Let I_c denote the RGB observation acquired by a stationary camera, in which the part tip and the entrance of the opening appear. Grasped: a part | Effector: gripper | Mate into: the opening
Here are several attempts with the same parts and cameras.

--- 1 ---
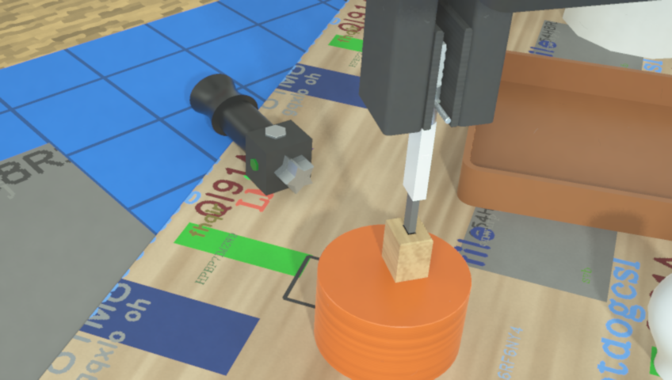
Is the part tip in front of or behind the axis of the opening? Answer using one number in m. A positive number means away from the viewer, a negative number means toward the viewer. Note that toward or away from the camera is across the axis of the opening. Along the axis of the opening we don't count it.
0.0000
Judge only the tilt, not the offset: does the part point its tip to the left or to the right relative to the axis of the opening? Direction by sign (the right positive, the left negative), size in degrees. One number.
0.0
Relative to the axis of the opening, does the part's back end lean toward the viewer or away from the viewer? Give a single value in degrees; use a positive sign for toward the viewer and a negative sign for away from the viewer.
0.0

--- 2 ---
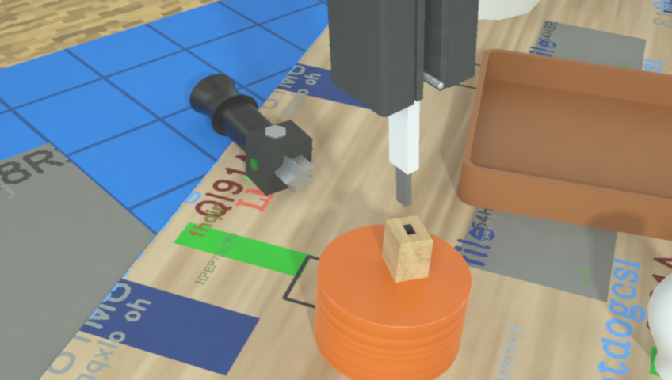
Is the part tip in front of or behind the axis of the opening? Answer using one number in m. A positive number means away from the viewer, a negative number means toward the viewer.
-0.0015
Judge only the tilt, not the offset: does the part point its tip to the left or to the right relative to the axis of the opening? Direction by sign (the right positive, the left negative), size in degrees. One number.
5.3
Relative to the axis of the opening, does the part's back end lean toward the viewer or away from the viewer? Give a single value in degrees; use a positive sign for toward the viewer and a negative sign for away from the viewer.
3.0

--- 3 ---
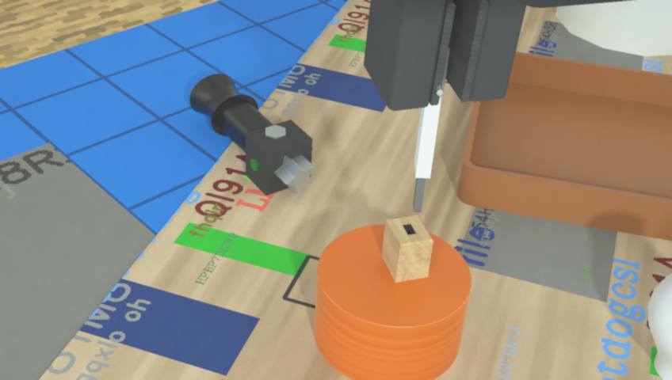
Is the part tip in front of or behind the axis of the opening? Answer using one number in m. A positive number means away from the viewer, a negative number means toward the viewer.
-0.0035
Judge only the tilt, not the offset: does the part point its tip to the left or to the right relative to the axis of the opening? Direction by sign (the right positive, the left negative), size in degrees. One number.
0.0
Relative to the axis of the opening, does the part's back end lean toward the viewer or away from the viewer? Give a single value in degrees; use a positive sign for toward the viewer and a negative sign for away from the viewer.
0.0

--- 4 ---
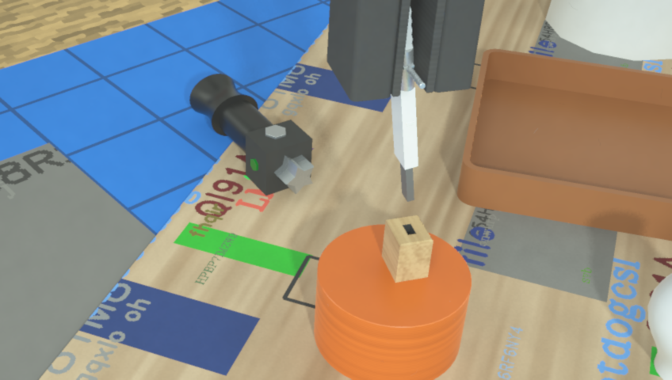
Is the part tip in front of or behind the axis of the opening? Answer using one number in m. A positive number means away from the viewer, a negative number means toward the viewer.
-0.0007
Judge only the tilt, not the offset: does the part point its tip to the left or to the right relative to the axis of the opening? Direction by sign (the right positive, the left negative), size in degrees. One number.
7.7
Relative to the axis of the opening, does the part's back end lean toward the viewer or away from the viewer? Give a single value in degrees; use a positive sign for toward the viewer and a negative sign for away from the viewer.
4.1

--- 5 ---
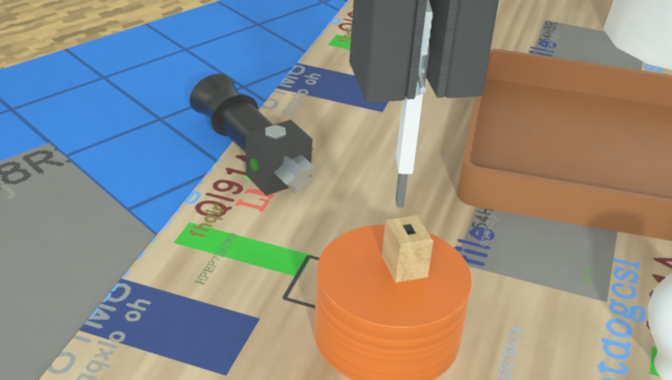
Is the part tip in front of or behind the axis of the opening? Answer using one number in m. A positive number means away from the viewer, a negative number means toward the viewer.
0.0003
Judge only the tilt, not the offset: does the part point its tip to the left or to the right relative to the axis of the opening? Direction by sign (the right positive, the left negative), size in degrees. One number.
0.0
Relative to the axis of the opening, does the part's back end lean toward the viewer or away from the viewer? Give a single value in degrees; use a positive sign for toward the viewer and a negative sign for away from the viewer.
0.1

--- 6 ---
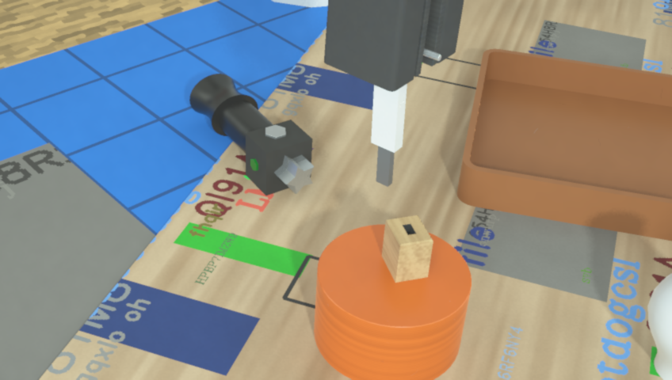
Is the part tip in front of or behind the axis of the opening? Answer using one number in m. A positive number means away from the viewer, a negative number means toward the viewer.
0.0044
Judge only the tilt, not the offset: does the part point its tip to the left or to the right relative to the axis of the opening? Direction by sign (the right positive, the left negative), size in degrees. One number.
1.8
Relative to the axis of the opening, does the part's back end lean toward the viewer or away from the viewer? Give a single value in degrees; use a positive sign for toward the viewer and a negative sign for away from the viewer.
0.8
